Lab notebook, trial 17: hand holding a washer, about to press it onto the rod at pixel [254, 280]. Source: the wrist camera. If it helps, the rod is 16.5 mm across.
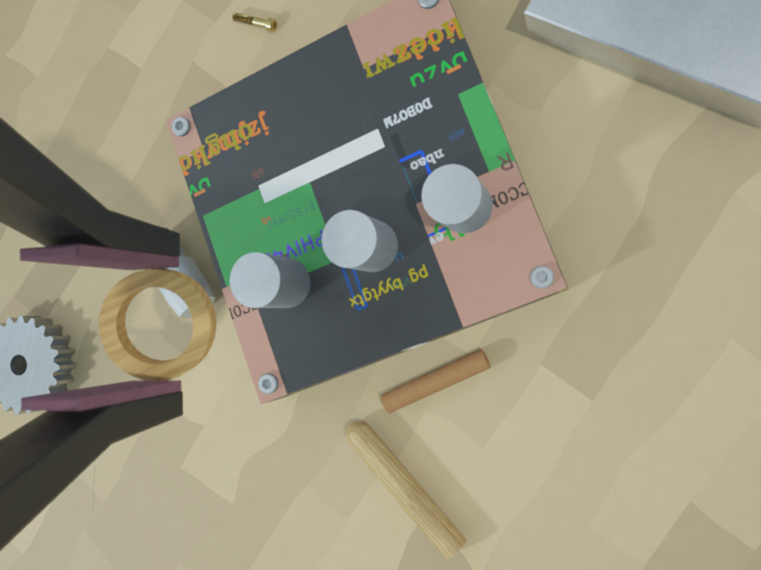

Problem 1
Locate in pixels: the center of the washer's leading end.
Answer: x=162, y=322
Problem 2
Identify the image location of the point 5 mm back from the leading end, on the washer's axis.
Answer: x=154, y=325
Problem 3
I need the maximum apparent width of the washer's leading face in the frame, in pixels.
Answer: 110
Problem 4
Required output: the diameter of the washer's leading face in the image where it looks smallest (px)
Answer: 106
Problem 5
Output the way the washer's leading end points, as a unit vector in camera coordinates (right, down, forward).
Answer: [0.03, -0.08, 1.00]
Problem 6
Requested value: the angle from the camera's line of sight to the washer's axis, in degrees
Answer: 21
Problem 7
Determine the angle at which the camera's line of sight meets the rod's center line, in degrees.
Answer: 27
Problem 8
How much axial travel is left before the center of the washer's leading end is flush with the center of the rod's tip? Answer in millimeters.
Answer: 45.9 mm
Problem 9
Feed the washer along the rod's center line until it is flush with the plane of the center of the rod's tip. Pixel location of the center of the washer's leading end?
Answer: x=253, y=320
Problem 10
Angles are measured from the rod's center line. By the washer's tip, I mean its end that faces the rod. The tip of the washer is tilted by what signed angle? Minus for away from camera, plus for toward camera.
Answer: -15°
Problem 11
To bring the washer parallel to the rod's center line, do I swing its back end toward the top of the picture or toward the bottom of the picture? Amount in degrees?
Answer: 6 degrees up
